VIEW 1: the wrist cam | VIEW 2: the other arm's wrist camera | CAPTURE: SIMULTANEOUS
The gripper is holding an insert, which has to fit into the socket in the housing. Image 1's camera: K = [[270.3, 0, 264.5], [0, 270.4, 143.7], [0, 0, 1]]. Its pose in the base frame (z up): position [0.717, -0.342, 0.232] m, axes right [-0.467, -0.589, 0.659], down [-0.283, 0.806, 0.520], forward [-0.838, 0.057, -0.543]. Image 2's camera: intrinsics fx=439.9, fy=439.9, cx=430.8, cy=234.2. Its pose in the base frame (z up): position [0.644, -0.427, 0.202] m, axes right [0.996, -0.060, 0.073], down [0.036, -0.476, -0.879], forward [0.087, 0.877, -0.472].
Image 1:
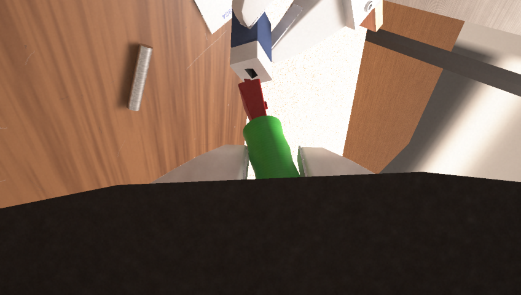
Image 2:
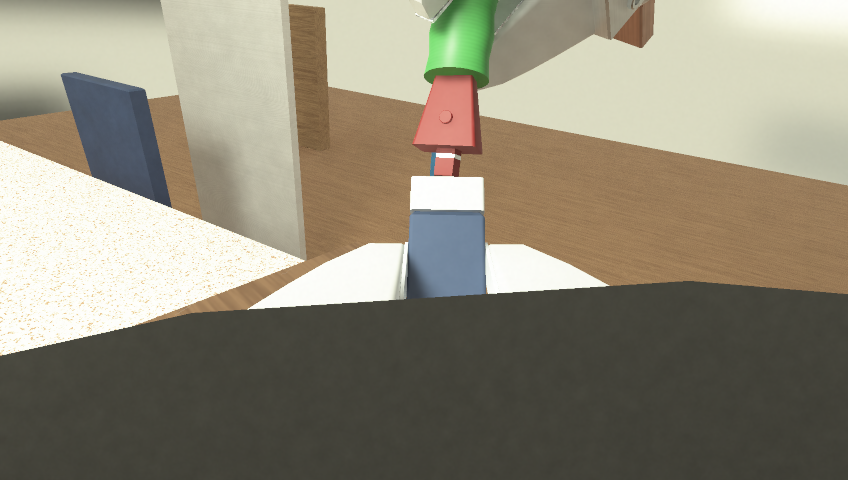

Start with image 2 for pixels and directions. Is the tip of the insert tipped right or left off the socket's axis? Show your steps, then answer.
Tip at (444, 176)
30 mm back along its center line: (463, 19)
If it were straight, that would be at (446, 47)
The difference has a component of 16.1 px right
At about 5.02 px/mm, that's 16.1 / 5.02 = 3.2 mm
Its tail end leans asin(3.2 / 30) = 6° that way, so its tip points left
Final answer: Left
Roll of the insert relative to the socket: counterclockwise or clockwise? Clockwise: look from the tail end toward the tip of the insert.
Clockwise
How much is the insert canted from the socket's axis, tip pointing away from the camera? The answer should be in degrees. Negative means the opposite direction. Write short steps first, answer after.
Tip at (444, 176)
30 mm back along its center line: (463, 19)
If it were straight, that would be at (446, 47)
The difference has a component of 34.0 px closer to the camera
At about 3.79 px/mm, that's 34.0 / 3.79 = 9.0 mm
Its tail end leans asin(9.0 / 30) = 17° that way, so its tip points farther from the camera
Final answer: 17
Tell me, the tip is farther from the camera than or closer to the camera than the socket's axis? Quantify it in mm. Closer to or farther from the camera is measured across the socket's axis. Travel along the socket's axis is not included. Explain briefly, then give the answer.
Image 2: tip at (444, 176), socket at (447, 188)
Image 1: tip at (248, 83), socket at (251, 73)
Let g be the gap along the axis, d the offset away from image 2's camera, and s the offset to the right in image 2
s ≈ -0.5 mm
In image 2 it looks 2.2 mm out along the axis: 0.91 g - 0.42 d = 2.2
In image 1 it looks -1.2 mm across the axis (right is positive): -0.91 d - 0.41 s = -1.2
Solving: g = 3.1 mm, d = 1.5 mm
Final answer: Farther, 1.5 mm
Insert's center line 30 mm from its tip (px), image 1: (273, 165)
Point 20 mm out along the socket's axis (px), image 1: (251, 131)
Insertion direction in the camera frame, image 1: [-0.01, -0.94, 0.34]
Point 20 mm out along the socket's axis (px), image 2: (448, 95)
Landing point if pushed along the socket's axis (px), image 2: (444, 191)
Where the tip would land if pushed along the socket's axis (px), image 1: (248, 74)
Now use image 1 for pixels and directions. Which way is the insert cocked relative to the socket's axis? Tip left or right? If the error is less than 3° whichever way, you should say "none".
Left
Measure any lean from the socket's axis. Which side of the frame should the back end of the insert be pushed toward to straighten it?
Left
